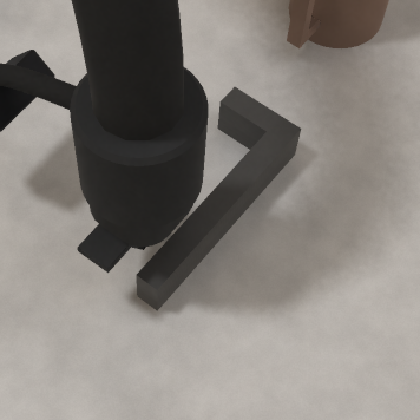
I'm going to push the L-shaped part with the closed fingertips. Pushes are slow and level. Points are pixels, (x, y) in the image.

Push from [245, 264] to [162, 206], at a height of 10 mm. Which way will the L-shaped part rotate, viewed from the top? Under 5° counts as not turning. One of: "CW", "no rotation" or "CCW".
CW
